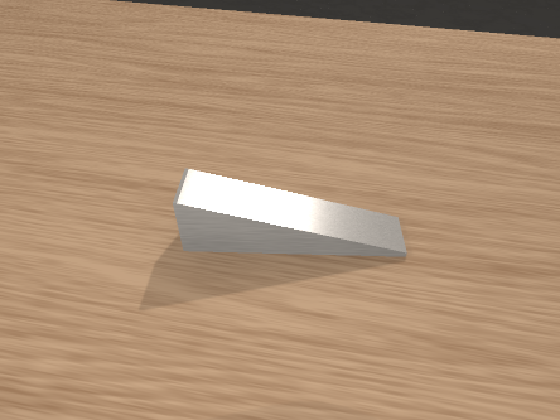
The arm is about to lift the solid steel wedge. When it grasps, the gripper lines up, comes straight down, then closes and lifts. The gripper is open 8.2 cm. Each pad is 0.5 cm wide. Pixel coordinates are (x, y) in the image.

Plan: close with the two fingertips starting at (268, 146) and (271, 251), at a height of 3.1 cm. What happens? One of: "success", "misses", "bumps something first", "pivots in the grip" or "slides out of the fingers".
misses
